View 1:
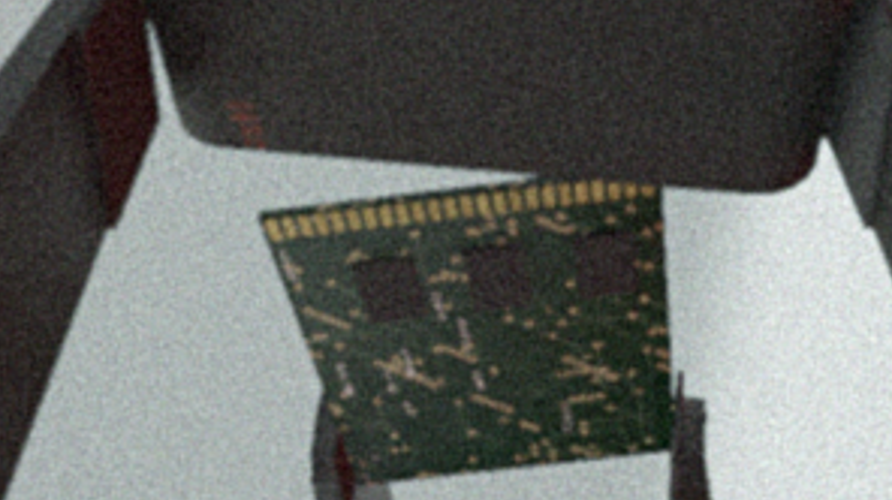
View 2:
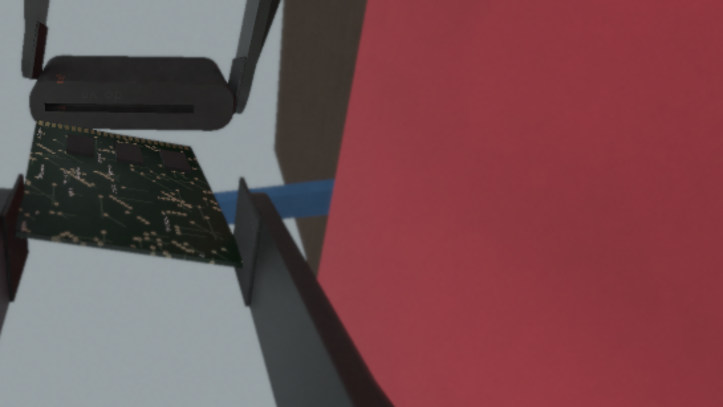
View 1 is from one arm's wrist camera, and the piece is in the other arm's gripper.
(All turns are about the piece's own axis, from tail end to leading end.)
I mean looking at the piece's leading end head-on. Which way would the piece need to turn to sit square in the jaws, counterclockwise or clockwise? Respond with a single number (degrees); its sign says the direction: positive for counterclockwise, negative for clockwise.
-11
